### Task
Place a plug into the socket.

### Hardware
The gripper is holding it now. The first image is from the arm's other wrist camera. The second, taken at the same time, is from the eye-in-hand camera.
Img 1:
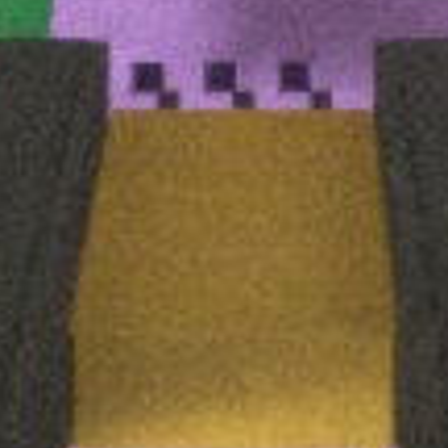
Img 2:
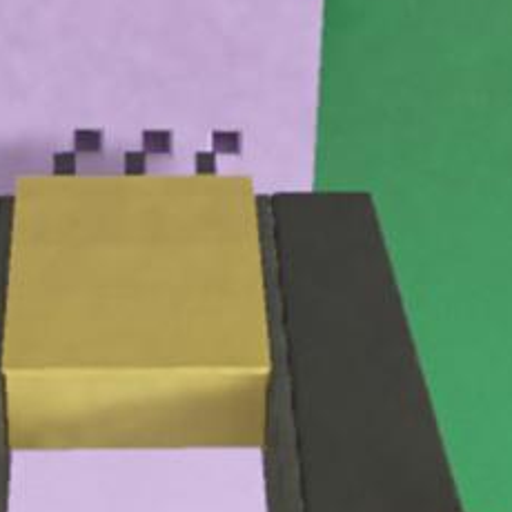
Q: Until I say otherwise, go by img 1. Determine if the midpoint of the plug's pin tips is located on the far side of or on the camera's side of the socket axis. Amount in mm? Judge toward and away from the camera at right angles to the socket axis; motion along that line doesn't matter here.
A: 0.2 mm to the far side
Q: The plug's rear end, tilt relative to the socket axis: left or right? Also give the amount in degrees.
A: 1 degree left
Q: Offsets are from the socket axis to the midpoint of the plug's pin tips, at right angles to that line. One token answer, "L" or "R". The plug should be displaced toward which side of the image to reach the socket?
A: L
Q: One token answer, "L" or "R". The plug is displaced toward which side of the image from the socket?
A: R
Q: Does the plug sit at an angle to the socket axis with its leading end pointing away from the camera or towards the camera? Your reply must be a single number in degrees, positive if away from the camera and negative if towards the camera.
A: -1
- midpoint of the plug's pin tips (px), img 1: (244, 102)
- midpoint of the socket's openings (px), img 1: (222, 79)
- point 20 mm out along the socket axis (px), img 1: (215, 226)
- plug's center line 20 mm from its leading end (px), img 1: (237, 266)
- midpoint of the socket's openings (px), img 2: (156, 144)
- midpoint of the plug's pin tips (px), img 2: (134, 160)
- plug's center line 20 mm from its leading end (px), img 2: (135, 310)
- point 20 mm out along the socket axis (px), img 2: (156, 294)
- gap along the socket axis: 3.0 mm
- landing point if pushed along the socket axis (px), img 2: (135, 140)
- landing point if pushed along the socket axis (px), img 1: (244, 83)
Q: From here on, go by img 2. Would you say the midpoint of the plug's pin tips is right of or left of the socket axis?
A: left
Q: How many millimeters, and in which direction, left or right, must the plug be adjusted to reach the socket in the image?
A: 1.5 mm, right
